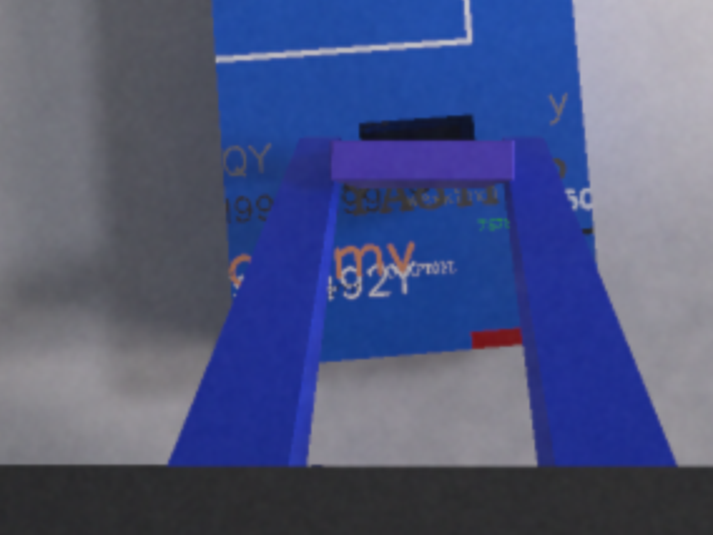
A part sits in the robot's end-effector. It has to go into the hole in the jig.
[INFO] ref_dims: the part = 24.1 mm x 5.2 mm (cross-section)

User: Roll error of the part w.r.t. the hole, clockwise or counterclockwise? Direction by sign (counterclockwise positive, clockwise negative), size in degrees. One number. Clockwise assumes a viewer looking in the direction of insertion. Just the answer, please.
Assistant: -4.6
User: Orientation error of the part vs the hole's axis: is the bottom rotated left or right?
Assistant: Right
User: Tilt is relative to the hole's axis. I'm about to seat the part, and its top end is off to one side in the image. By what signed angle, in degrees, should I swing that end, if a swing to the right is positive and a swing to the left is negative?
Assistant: 3.0°
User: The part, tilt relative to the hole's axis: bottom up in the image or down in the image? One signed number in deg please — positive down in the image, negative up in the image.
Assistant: -0.4
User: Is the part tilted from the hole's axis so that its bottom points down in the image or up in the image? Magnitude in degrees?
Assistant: Up, 0.4°
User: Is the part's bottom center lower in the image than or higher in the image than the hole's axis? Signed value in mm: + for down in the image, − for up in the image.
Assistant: 9.7
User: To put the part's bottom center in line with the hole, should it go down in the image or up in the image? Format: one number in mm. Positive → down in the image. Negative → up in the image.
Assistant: -9.7
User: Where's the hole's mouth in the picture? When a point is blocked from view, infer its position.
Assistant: (417, 131)
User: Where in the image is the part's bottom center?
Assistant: (421, 175)
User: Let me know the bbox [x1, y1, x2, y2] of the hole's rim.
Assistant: [358, 114, 475, 149]
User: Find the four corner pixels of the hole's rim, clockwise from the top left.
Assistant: (358, 122), (473, 114), (475, 140), (360, 149)
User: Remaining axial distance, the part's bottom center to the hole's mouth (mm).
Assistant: Can't tell exactly from nearly end-on: about 9 to 36 mm. A side view would help.
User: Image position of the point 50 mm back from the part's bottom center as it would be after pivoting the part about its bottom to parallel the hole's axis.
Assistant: (438, 165)
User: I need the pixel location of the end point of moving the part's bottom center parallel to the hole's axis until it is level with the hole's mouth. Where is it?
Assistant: (418, 177)
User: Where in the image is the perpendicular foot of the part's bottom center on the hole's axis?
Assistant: (420, 127)
